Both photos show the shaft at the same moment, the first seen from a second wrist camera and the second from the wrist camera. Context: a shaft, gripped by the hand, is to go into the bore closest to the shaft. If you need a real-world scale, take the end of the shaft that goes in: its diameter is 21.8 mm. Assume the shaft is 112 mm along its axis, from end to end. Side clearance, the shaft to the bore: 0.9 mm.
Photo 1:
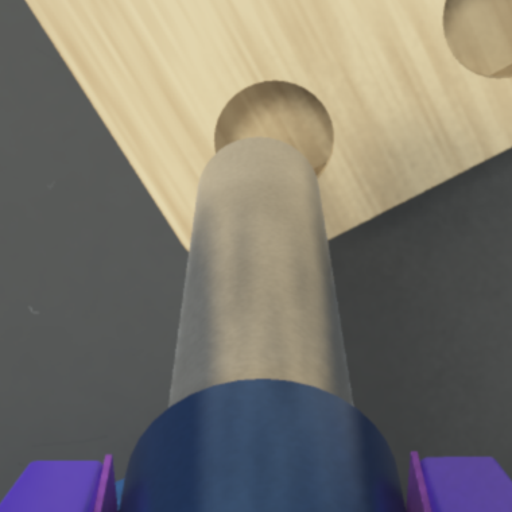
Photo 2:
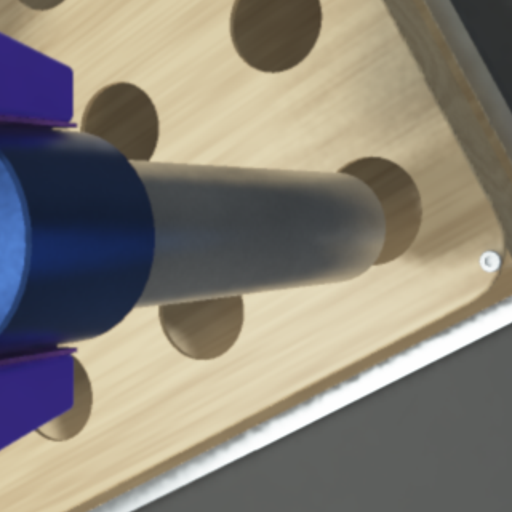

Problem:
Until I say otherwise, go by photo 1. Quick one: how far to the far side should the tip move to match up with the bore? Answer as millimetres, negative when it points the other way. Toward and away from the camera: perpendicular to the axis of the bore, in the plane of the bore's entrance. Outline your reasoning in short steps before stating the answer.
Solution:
Photo 1: tip at (258, 196), bore at (274, 140)
Photo 2: tip at (334, 227), bore at (370, 211)
Let g be the gap along the axis, d the offset away from photo 1's camera, and s the offset to the right in photo 1
s ≈ -3.3 mm
In photo 1 it looks 9.5 mm out along the axis: 0.31 g + 0.95 d + 0.02 s = 9.5
In photo 2 it looks 7.1 mm out along the axis: 0.39 g - 0.92 d + 0.02 s = 7.1
Solving: g = 23.8 mm, d = 2.3 mm
=> -2.3
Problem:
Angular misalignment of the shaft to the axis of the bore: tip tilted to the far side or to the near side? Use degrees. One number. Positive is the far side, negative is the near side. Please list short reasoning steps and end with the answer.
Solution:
If it were straight, the shaft would be seen about 21° from end-on
It's seen about 21° from end-on
Its tail end leans 21 - 21 = 0°
=> 0
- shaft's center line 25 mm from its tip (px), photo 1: (259, 254)
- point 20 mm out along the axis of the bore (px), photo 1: (276, 176)
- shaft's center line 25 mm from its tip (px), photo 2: (275, 229)
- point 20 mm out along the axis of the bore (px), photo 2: (330, 211)
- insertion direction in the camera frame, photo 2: [0.51, 0.00, 0.86]
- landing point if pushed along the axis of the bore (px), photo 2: (380, 226)
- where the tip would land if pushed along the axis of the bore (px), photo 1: (257, 153)
